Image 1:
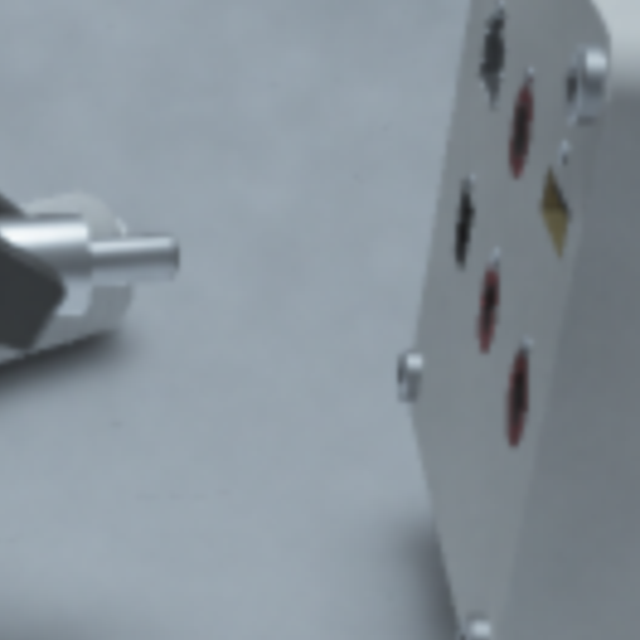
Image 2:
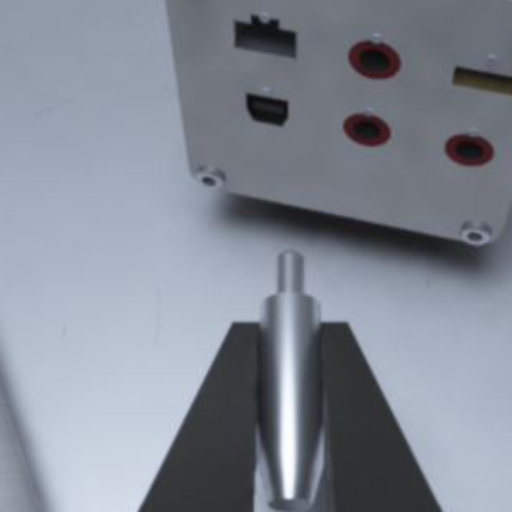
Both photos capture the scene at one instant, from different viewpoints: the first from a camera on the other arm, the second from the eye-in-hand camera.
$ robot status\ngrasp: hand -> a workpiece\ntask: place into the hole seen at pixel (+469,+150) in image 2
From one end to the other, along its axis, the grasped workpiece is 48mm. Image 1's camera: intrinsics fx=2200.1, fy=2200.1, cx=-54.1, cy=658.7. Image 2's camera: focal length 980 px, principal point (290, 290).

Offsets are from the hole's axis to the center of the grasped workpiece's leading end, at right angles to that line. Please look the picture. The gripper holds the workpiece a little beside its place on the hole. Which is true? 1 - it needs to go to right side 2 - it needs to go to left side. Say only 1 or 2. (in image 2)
1
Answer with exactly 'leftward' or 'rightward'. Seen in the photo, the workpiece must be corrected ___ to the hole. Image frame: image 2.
rightward
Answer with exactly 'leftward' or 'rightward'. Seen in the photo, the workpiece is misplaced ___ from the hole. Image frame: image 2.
leftward
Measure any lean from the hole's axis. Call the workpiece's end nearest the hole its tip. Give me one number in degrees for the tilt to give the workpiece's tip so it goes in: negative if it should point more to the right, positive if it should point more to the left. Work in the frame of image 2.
-14°
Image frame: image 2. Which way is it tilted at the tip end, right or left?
left
